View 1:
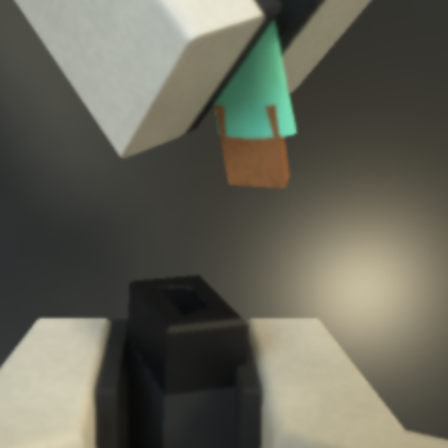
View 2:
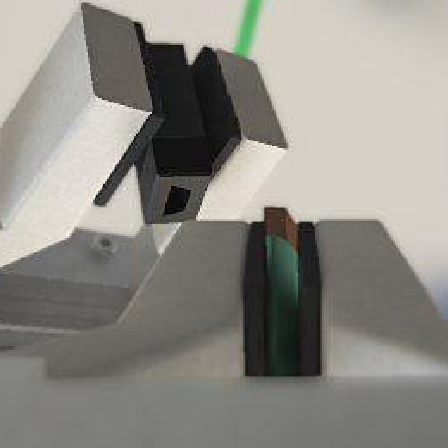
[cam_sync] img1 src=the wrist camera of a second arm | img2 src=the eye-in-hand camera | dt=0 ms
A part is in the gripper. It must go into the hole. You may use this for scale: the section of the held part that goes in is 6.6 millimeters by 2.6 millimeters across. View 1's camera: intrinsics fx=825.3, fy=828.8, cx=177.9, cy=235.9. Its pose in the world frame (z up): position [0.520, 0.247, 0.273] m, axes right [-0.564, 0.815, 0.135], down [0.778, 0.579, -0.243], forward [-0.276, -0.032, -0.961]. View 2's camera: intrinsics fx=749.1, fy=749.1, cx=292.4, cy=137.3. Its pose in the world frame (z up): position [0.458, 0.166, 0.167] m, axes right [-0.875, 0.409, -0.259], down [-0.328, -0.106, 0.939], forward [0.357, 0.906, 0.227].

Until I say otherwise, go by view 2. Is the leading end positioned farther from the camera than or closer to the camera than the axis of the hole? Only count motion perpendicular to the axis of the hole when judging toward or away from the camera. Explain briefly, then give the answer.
View 2: leading end at (282, 217), hole at (177, 201)
View 1: leading end at (263, 182), hole at (185, 298)
Let g be the gap along the axis, d the offset away from view 2's camera, and s the offset to the right in view 2
s ≈ 12.4 mm
In view 2 it looks 4.5 mm out along the axis: 0.84 g + 0.55 d - 0.04 s = 4.5
In view 1 it looks 11.6 mm out along the axis: 0.93 g - 0.29 d + 0.24 s = 11.6
Solving: g = 8.2 mm, d = -3.4 mm
Answer: closer

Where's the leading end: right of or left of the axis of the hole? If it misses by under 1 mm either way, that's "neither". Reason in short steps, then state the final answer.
Leading end at (282, 217), hole at (177, 201)
Gap along the axis ≈ 8.2 mm
Pushed straight in, it lands at (267, 164)
Its miss has a component of 95.5 px right
Scale that way ≈ 7.73 px/mm
Offset = 95.5 / 7.73 = 12.4 mm
Answer: right

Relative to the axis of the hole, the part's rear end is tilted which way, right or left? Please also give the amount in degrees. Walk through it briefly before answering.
Leading end at (282, 217)
10 mm back along its center line: (282, 291)
If it were straight, that would be at (302, 290)
The difference has a component of 19.7 px left
At about 8.73 px/mm, that's 19.7 / 8.73 = 2.3 mm
Its rear end leans asin(2.3 / 10) = 13° that way, so its leading end points right
Answer: 13° left

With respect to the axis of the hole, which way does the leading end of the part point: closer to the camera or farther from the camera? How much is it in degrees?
4° farther

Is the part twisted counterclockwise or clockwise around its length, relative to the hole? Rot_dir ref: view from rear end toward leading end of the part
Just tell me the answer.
counterclockwise

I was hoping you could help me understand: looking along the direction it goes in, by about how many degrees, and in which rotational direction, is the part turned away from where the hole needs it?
36° counterclockwise

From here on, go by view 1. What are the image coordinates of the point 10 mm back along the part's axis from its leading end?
(248, 81)

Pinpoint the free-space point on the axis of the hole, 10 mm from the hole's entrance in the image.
(190, 188)

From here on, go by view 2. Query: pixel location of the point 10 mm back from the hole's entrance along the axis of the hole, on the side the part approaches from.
(190, 267)

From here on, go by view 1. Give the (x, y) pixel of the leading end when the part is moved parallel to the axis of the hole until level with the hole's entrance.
(258, 261)

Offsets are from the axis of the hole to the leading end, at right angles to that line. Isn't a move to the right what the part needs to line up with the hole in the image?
No

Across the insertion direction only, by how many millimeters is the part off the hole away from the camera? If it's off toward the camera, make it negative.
+11.0 mm

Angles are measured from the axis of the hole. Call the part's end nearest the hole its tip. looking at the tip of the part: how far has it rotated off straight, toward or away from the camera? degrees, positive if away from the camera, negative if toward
+6°
